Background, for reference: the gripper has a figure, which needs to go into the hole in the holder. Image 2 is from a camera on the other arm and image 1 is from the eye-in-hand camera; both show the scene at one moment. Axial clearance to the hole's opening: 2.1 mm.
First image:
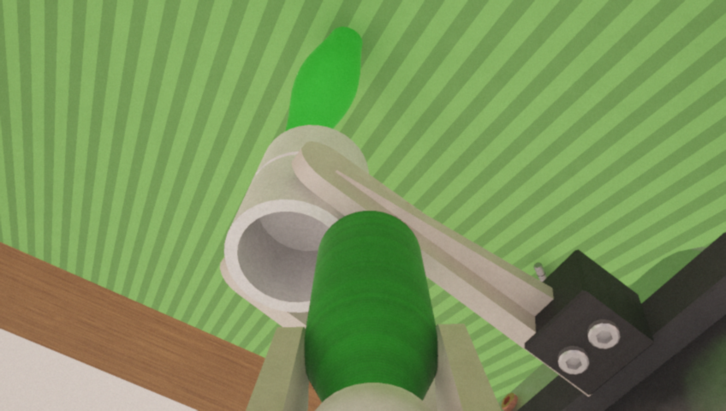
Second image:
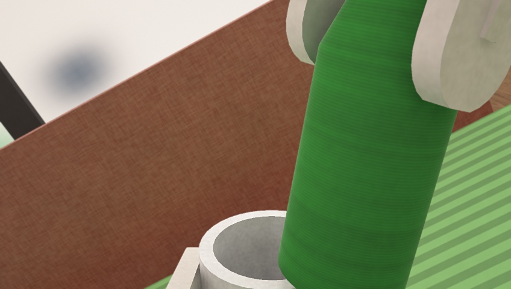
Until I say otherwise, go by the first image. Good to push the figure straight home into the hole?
Not yet. Tilt the figure's back end 10° away from the viewer, pivoting on its leading end. Move the figure 0.0147 m to the left and 0.0050 m away from the viewer. Then slide it straight in.
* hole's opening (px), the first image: (291,258)
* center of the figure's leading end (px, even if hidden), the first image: (369,258)
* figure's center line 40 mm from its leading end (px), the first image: (371,383)
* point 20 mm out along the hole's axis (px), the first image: (271,324)
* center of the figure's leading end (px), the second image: (339,272)
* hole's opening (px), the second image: (271,244)
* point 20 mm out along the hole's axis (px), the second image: (271,139)
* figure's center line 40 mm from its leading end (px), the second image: (403,7)
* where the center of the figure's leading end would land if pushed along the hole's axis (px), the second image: (338,283)
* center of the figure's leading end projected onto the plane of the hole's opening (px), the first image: (369,252)
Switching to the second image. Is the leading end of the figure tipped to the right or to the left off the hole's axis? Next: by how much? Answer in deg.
left, 10°
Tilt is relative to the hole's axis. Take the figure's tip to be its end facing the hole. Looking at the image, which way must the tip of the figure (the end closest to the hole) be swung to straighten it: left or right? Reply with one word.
right
